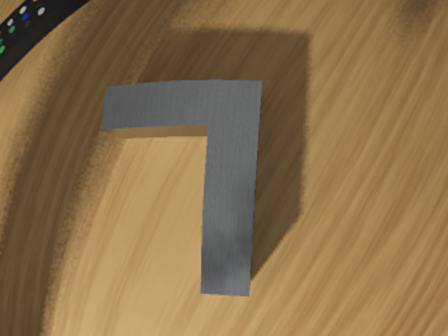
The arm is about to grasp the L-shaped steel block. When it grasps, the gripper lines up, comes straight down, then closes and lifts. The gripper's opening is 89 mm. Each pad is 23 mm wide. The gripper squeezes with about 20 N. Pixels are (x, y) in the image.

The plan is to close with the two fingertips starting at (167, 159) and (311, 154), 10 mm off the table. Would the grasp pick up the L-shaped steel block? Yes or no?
Yes
